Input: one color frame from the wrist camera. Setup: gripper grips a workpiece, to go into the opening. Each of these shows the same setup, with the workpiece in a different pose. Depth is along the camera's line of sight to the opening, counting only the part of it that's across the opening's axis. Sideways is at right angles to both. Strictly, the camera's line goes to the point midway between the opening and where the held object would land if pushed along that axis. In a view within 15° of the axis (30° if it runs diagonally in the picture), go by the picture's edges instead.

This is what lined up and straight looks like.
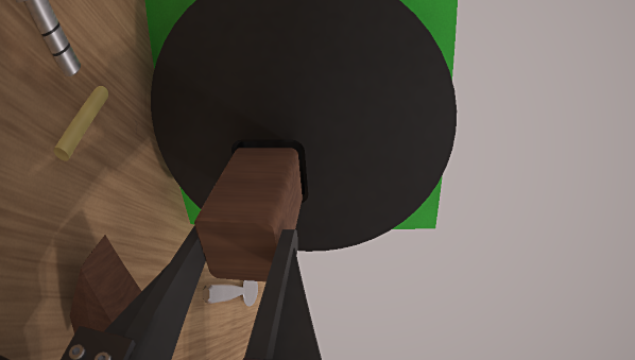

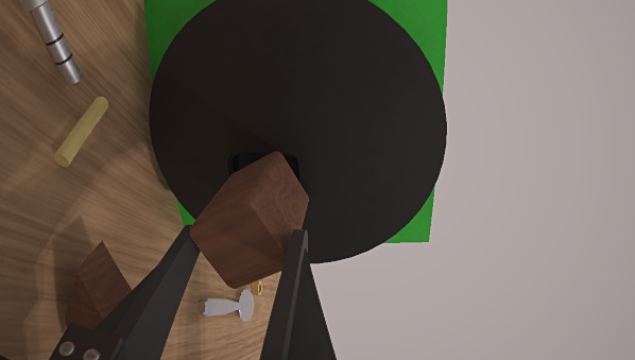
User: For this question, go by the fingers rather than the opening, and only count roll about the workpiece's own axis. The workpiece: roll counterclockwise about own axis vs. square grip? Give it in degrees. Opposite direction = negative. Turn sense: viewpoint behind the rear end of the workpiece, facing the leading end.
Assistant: 27
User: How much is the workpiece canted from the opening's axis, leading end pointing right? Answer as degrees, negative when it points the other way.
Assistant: 2

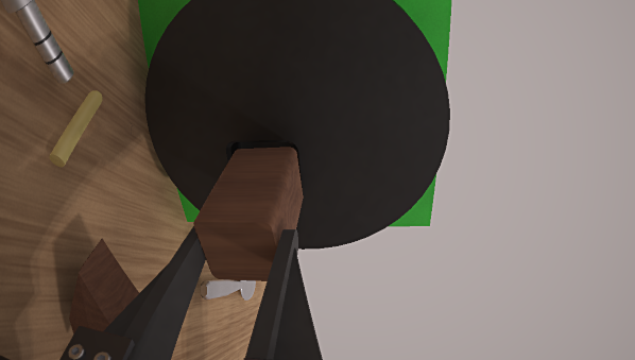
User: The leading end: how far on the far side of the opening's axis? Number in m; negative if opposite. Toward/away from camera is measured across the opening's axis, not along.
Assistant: -0.0015
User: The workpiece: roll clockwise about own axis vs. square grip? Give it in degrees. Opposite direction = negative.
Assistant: -2
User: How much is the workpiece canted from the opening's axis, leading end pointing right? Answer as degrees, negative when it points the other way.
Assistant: 1

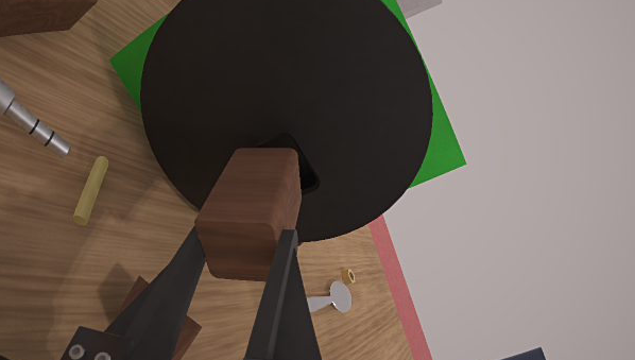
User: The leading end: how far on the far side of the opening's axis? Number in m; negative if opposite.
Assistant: -0.0018
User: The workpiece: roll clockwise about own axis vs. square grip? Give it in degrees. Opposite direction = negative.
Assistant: 0
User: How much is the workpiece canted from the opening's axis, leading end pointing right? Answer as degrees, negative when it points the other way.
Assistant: 0

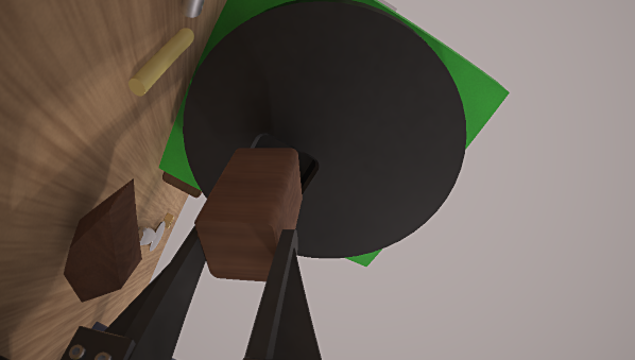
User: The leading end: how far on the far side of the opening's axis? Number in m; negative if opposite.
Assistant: -0.0049
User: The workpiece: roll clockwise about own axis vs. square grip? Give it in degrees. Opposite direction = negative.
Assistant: 0
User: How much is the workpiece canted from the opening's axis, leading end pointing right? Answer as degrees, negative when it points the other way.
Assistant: 2

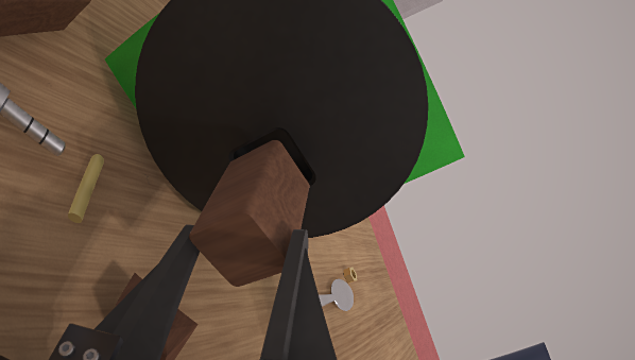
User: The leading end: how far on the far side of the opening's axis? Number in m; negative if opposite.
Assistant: -0.0006
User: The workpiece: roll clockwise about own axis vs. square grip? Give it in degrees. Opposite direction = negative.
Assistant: -27
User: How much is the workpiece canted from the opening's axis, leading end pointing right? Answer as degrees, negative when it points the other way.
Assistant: 0
